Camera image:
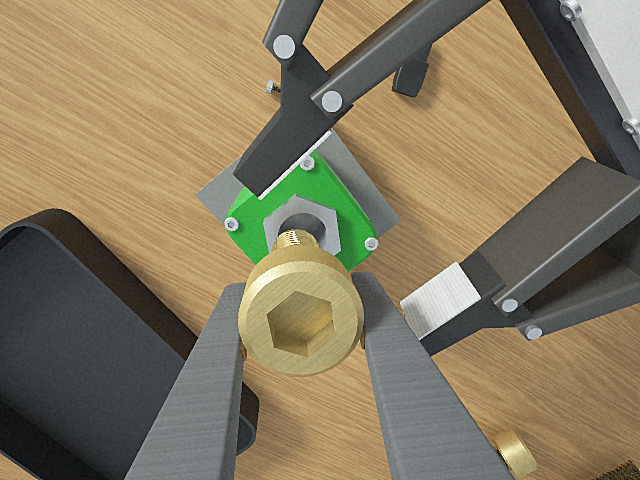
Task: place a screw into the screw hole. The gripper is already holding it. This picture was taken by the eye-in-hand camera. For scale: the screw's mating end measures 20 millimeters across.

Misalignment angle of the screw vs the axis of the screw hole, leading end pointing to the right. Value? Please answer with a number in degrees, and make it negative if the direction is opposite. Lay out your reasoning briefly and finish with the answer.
Leading end at (295, 252)
50 mm back along its center line: (300, 300)
If it were straight, that would be at (296, 315)
The difference has a component of 4.3 px to the right
At about 3.58 px/mm, that's 4.3 / 3.58 = 1.2 mm
Its rear end leans asin(1.2 / 50) = 1° that way, so its leading end points to the left
So: -1
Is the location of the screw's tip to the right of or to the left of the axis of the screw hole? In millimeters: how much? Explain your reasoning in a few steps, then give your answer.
Leading end at (295, 252), screw hole at (302, 236)
Gap along the axis ≈ 10.0 mm
Pushed straight in, it lands at (295, 244)
Its miss has a component of 7.5 px to the left
Scale that way ≈ 2.35 px/mm
Offset = 7.5 / 2.35 = 3.2 mm
So: 3.2 mm left
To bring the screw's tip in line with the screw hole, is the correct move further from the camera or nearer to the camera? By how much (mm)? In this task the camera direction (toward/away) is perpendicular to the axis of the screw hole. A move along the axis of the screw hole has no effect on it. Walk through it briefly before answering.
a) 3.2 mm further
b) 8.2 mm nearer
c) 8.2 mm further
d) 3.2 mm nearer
Leading end at (295, 252), screw hole at (302, 236)
Gap along the axis ≈ 10.0 mm
Pushed straight in, it lands at (295, 244)
Its miss has a component of 7.0 px further from the camera
Scale that way ≈ 2.22 px/mm
Offset = 7.0 / 2.22 = 3.2 mm
So: d
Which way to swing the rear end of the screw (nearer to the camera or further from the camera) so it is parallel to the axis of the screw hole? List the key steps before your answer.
Leading end at (295, 252)
50 mm back along its center line: (300, 300)
If it were straight, that would be at (296, 315)
The difference has a component of 14.4 px nearer to the camera
At about 3.17 px/mm, that's 14.4 / 3.17 = 4.5 mm
Its rear end leans asin(4.5 / 50) = 5° that way, so its leading end points further from the camera
So: further
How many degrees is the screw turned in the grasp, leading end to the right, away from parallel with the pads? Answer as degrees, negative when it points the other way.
-2
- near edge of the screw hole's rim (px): (301, 212)
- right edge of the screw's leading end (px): (318, 251)
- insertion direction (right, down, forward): [-0.06, -0.33, 0.94]
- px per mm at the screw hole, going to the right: 2.4
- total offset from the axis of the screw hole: 4.5 mm
